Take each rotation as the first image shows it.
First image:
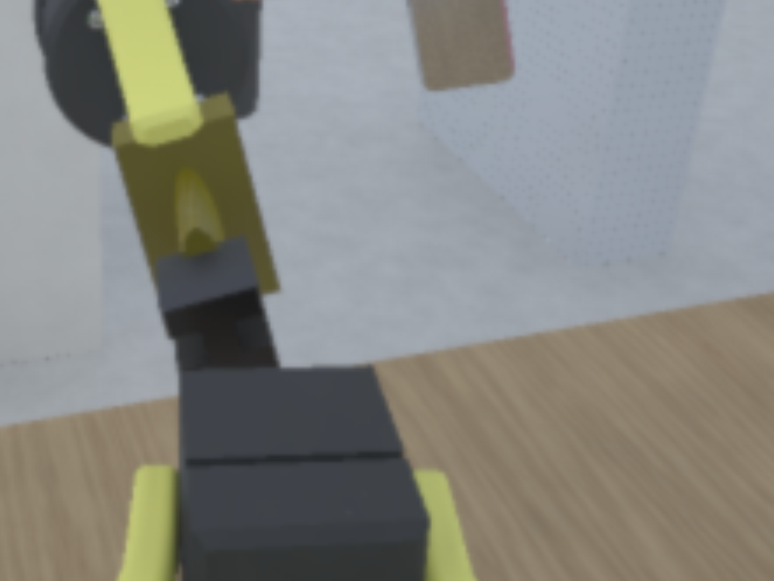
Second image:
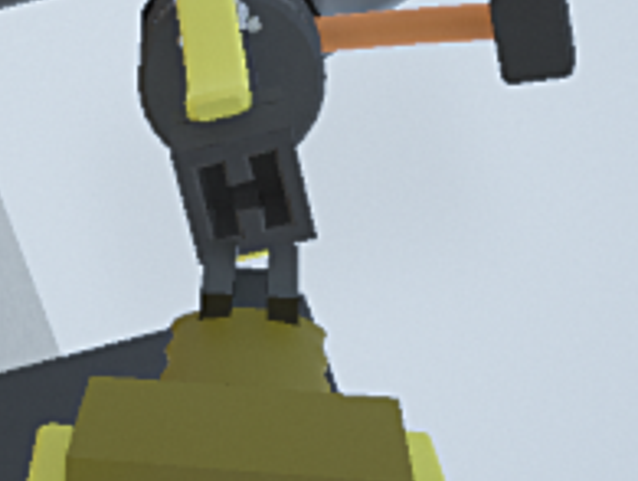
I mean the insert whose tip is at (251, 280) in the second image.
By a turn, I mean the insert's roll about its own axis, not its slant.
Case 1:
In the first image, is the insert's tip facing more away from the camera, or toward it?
Toward
